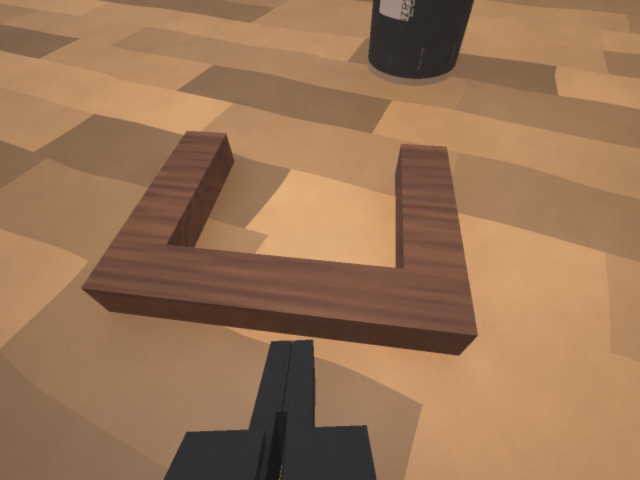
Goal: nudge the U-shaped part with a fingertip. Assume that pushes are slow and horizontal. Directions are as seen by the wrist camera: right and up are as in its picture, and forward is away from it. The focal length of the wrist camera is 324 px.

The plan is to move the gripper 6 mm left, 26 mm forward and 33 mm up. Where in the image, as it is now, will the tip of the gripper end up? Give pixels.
(284, 254)

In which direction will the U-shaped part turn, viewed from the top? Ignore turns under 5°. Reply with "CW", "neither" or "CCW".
neither

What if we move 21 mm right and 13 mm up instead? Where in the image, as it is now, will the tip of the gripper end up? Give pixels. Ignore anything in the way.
(361, 322)

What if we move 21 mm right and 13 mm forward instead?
(354, 348)
